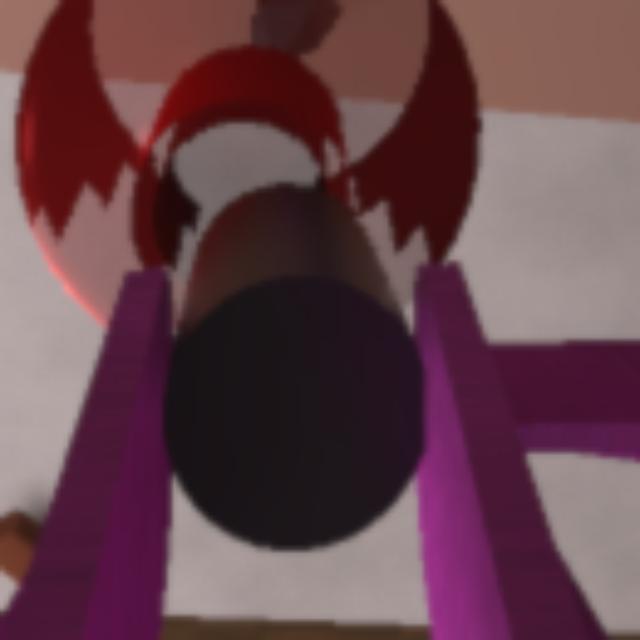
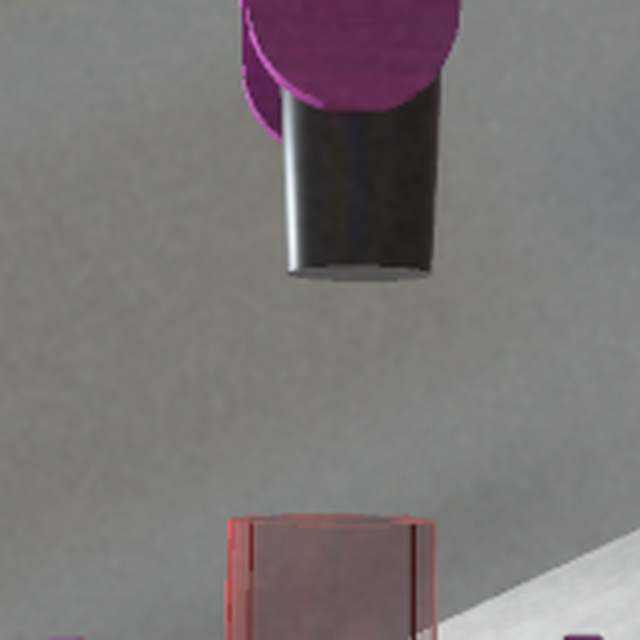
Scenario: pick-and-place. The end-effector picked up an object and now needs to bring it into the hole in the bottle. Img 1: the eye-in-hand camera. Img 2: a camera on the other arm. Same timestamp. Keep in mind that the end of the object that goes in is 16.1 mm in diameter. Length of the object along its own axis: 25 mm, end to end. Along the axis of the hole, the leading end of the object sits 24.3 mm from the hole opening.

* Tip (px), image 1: (284,278)
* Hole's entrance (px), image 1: (241,213)
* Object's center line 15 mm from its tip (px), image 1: (291,351)
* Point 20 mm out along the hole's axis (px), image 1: (234,286)
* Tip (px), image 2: (359,274)
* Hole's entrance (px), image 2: (332,519)
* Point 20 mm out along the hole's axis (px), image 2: (335,320)
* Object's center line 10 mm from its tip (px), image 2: (360,177)
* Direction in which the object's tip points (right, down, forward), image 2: [-0.01, 0.99, -0.15]
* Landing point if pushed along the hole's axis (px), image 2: (357,521)
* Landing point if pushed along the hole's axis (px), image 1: (285,190)
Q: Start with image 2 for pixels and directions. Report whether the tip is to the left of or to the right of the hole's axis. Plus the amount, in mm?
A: 2.4 mm right
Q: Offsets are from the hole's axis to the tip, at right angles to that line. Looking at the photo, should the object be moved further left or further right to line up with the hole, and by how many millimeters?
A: Further left, 2.4 mm
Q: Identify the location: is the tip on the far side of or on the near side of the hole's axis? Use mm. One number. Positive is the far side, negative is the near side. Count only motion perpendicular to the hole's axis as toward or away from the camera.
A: -3.9
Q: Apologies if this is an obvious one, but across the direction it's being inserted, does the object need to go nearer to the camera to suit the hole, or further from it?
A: further
